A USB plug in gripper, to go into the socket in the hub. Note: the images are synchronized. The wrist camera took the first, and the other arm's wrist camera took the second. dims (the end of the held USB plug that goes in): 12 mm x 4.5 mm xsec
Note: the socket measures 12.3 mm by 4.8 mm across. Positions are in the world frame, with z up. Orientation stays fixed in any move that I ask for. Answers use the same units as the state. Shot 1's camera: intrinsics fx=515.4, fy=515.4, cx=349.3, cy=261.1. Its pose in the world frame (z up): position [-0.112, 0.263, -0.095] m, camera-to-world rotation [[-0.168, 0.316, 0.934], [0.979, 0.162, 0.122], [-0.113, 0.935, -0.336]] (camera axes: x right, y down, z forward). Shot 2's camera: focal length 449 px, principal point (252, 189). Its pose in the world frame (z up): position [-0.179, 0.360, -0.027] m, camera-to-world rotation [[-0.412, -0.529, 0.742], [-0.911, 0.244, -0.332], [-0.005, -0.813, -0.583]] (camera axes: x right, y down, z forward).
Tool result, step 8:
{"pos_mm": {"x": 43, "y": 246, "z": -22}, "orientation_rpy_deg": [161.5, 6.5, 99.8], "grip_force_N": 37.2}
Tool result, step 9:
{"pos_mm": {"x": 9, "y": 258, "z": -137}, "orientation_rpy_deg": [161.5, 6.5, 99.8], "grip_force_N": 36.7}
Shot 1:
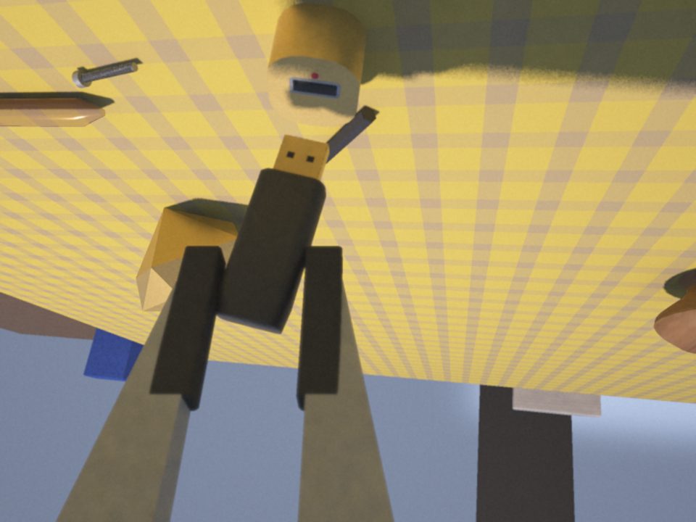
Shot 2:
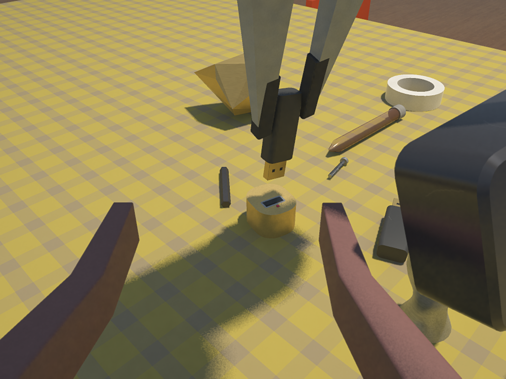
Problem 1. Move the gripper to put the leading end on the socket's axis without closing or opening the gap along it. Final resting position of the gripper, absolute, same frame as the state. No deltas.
{"x": 10, "y": 258, "z": -137}

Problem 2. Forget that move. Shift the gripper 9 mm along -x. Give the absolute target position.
{"x": 0, "y": 258, "z": -137}
